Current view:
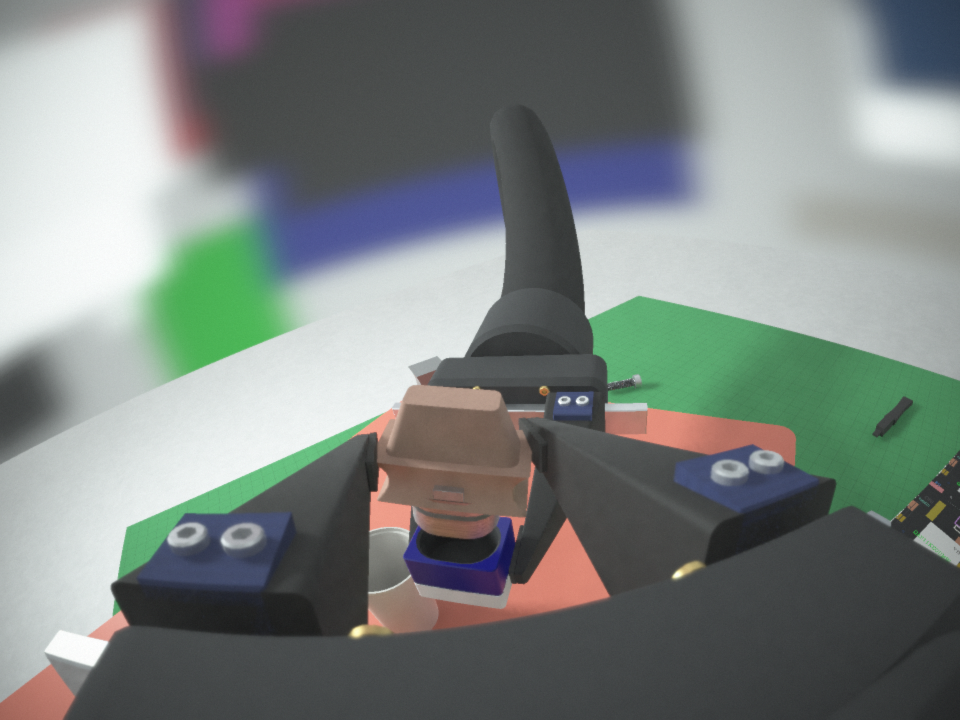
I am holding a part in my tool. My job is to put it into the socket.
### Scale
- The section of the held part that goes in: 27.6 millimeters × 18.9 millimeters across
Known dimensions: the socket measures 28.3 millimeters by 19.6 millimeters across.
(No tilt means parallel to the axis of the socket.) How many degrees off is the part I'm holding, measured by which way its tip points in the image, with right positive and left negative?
-8.7°
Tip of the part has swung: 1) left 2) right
1
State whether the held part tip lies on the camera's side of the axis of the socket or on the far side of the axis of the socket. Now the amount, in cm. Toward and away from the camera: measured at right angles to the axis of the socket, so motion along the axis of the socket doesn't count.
Camera's side, 0.30 cm
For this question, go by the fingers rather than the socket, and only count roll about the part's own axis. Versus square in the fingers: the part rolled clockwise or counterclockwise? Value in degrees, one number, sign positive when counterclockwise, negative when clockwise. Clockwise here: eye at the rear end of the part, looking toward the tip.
-17.8
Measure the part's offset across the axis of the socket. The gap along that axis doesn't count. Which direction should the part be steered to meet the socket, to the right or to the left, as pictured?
It should be steered to the left.
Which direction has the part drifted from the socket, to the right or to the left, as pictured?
It has drifted to the right.
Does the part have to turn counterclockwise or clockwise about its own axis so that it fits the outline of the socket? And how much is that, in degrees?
Clockwise, 8.0°
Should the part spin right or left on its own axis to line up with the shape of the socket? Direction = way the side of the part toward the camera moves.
Left
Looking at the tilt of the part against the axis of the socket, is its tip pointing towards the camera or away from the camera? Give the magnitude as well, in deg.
Away, 4.4°
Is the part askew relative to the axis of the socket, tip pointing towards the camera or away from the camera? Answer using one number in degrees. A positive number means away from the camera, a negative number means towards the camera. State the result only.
4.4
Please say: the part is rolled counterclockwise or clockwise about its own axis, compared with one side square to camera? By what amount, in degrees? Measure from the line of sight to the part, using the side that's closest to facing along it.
Clockwise, 11.4°
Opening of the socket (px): [457, 538]
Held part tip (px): [456, 516]
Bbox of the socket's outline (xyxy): [419, 517, 497, 561]
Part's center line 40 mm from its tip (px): [452, 415]
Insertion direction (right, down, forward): [0.16, 0.89, 0.42]
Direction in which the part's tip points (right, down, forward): [0.00, 0.89, 0.46]
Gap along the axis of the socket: 1.36 cm
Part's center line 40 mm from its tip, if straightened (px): [428, 414]
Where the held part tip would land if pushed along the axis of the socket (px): [464, 543]
